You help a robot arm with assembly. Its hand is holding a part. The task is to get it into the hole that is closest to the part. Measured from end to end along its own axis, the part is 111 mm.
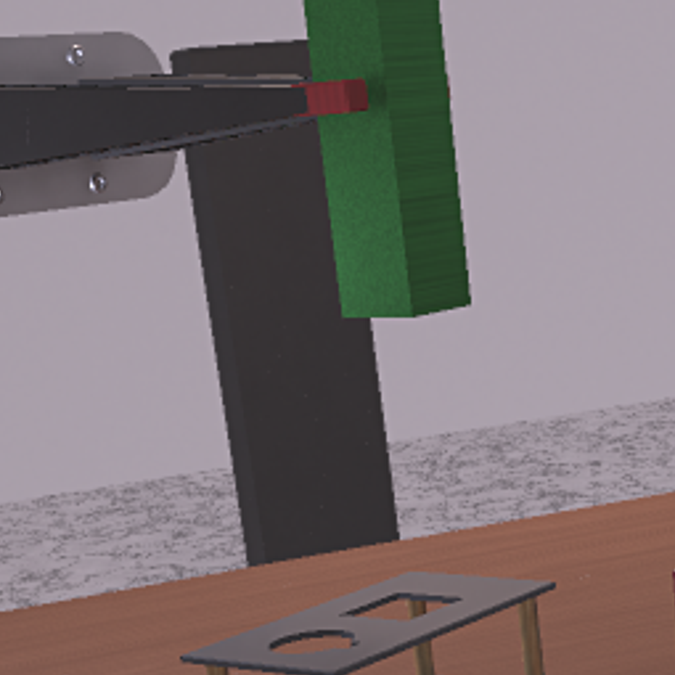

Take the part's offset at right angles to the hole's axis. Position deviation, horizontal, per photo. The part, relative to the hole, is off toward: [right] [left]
Right
